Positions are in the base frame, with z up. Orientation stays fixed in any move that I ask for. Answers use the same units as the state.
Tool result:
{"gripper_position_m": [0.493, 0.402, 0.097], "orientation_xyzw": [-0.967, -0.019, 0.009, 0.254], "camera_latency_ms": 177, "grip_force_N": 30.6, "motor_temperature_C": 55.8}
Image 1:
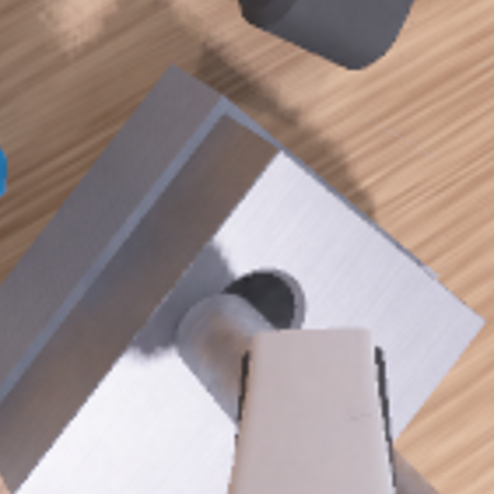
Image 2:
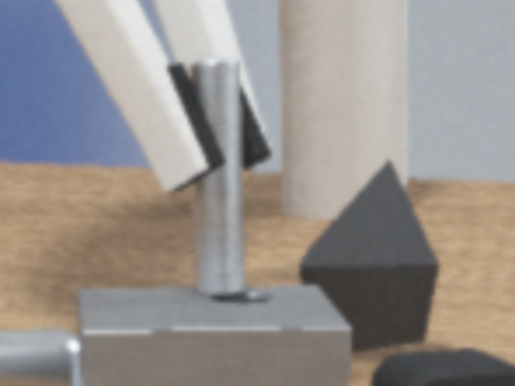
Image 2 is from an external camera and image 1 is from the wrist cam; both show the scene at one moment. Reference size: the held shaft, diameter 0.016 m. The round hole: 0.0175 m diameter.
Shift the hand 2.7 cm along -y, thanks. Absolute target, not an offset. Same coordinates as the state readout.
[0.493, 0.375, 0.097]
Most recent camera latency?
177 ms
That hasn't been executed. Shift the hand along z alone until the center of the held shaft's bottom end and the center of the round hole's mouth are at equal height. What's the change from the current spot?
[0.000, 0.000, 0.000]
